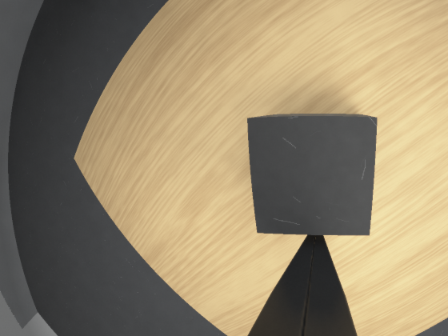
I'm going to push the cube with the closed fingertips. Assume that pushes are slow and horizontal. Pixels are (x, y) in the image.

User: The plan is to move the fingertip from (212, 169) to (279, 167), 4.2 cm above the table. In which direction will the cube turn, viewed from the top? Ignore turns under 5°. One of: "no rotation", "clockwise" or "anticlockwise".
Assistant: no rotation
